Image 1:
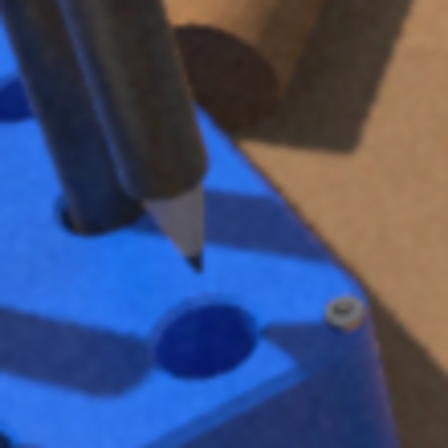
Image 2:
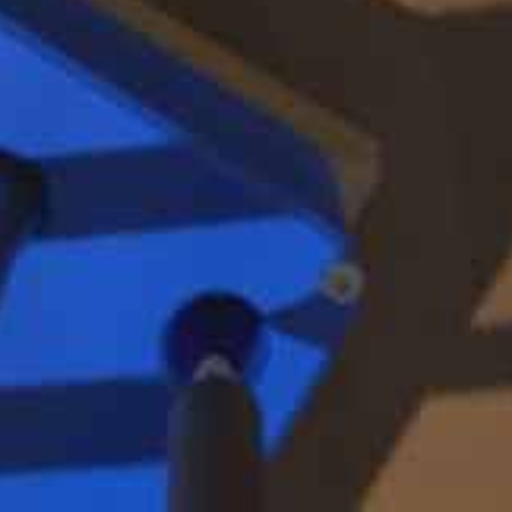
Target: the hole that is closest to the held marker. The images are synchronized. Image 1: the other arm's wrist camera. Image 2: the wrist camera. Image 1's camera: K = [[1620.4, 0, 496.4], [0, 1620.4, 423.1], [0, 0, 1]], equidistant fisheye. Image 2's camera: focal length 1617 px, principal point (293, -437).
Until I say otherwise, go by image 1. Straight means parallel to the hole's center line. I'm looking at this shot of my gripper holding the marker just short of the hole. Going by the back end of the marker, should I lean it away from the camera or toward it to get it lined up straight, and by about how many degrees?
Away from the camera, 3°

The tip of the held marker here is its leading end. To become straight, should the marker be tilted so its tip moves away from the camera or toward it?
It should be tilted so its tip moves toward the camera.

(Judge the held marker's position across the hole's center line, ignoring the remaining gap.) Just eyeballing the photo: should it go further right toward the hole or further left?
It should go further left.

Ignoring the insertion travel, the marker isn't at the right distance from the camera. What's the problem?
It's too far from the camera.

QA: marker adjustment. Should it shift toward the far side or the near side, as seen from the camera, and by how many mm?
Near side, 3.0 mm
